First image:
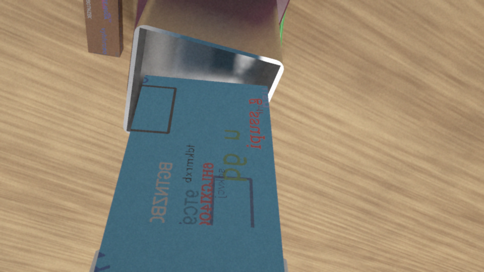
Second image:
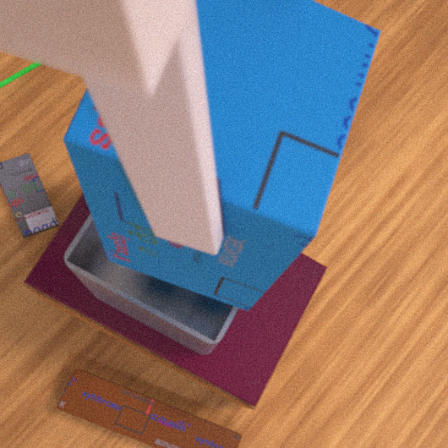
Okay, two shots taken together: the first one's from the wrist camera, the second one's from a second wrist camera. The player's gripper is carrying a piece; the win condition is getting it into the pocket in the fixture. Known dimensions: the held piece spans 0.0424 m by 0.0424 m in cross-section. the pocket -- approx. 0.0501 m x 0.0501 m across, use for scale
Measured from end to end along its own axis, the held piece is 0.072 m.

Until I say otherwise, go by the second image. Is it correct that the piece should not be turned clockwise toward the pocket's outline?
No
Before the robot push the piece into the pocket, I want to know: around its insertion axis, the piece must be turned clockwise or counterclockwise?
Clockwise
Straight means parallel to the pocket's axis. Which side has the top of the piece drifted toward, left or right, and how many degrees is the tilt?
Right, 2°
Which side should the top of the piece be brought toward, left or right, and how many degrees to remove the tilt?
Left, 2°
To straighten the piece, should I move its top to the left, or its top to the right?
Top to the left
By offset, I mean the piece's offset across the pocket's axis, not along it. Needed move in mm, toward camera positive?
2 mm
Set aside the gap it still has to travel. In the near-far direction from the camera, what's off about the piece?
It's too far from the camera.
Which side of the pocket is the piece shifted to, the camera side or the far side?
The far side, 2 mm.
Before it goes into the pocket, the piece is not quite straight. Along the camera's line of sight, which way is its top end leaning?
Away from the camera
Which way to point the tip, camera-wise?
Away from the camera.
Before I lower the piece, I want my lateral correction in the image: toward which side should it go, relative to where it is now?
The left.
